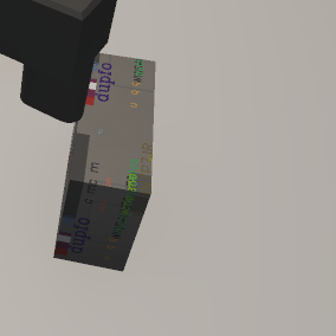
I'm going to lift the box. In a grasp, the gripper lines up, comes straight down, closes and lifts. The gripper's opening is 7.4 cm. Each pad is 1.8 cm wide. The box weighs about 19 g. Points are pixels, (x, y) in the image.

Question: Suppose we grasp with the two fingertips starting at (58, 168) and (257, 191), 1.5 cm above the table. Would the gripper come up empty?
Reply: No.
